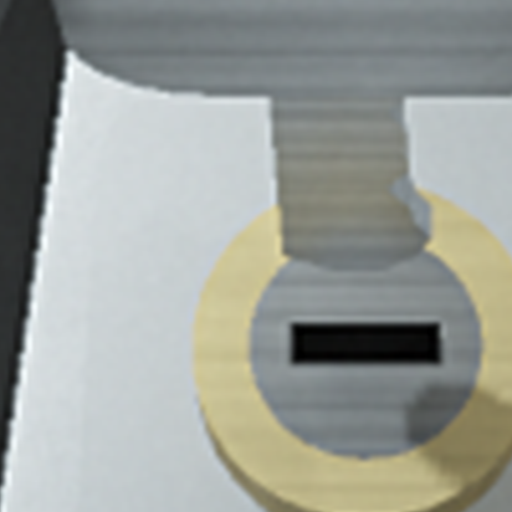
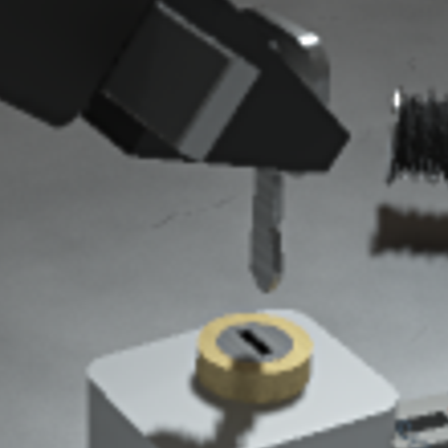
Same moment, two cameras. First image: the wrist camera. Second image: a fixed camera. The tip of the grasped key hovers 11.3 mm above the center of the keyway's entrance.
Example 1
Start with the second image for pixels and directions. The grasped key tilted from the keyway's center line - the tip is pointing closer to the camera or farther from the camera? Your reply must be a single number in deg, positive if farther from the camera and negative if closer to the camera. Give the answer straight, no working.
0
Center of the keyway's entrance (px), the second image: [254, 342]
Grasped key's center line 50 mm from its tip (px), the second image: [281, 47]
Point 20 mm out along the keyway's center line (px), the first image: [366, 238]
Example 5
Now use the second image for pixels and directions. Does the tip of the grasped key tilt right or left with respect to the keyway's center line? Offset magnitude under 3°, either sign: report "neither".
neither
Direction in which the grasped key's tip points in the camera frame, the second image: [0.06, 0.83, 0.55]
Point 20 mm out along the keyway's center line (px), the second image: [260, 253]
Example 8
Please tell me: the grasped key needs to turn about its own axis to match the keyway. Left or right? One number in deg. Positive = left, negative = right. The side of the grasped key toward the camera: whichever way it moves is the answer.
0
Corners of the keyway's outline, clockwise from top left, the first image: [289, 321], [441, 321], [441, 365], [289, 365]
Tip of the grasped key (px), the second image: [265, 288]
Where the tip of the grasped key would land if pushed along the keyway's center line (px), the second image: [262, 339]
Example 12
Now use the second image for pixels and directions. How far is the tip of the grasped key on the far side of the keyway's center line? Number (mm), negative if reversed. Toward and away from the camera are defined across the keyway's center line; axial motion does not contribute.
1
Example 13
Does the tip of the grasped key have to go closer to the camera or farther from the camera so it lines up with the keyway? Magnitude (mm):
Closer, 1 mm
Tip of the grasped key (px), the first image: [358, 255]
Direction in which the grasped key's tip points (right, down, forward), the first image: [0.00, 0.44, 0.90]
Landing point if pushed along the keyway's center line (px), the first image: [358, 313]
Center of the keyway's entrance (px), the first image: [365, 343]
